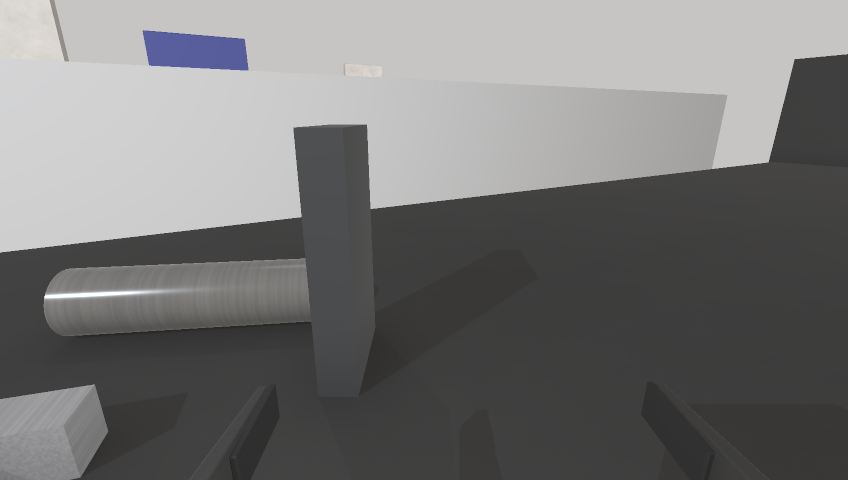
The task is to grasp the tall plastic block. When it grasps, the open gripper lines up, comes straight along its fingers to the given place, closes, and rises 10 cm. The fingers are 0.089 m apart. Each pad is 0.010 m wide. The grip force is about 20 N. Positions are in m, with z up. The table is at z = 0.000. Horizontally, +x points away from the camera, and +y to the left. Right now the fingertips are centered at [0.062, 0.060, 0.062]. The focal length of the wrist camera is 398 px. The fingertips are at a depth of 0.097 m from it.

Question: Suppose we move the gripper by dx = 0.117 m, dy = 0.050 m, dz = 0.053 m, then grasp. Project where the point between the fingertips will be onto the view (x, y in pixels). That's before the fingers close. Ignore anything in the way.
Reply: [340, 143]

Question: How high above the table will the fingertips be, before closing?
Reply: 0.115 m

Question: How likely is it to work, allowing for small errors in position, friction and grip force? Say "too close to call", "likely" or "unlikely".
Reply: likely

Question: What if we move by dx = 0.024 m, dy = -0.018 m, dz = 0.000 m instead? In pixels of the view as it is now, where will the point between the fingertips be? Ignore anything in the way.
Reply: [515, 345]

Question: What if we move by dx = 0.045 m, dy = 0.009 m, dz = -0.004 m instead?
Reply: [423, 322]
